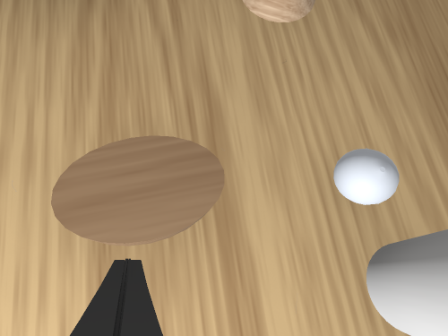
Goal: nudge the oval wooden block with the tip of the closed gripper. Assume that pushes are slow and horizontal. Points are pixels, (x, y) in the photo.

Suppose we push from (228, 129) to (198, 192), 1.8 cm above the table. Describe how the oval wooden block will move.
It slides, and turns clockwise by about 35° (seen from above).
